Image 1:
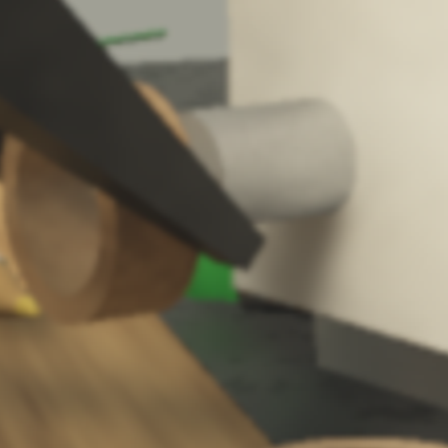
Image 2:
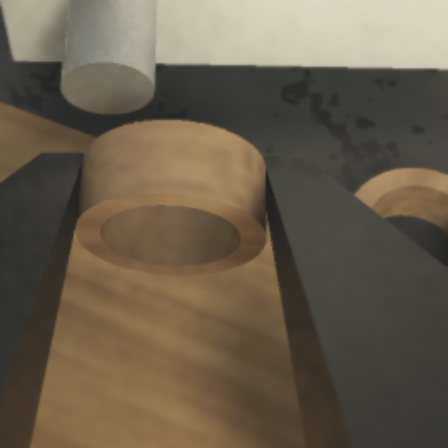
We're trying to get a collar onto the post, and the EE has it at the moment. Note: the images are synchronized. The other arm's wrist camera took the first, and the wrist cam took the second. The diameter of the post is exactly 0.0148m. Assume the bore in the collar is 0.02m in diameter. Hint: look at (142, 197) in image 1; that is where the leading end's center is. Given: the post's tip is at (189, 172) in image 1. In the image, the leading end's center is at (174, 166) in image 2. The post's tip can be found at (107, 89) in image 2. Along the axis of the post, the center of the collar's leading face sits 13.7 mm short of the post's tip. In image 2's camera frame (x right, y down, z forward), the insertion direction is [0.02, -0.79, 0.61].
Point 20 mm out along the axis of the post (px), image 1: (48, 191)
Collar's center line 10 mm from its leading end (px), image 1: (66, 207)
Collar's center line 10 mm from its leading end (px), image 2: (170, 228)
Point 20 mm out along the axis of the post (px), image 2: (99, 203)
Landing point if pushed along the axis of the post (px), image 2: (175, 90)
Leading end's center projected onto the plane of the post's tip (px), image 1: (240, 184)
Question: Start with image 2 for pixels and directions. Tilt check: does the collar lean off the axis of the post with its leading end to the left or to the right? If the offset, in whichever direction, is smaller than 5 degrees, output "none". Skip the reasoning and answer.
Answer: none
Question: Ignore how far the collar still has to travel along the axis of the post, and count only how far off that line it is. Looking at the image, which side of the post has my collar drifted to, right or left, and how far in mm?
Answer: Right, 11 mm
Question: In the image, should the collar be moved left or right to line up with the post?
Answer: Left
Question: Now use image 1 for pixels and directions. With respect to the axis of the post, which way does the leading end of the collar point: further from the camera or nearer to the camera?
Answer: Nearer
